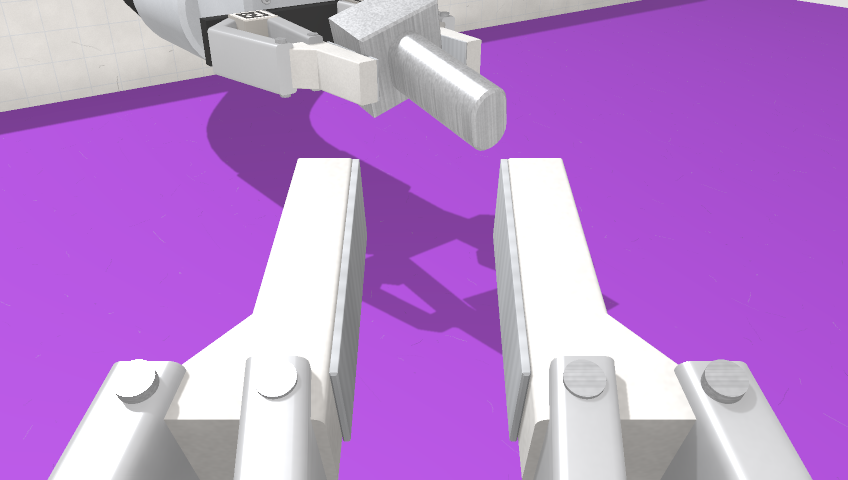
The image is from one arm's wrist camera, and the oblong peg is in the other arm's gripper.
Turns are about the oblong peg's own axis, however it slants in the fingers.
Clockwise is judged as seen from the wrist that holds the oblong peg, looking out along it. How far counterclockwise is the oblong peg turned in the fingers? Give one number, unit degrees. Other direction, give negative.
-18
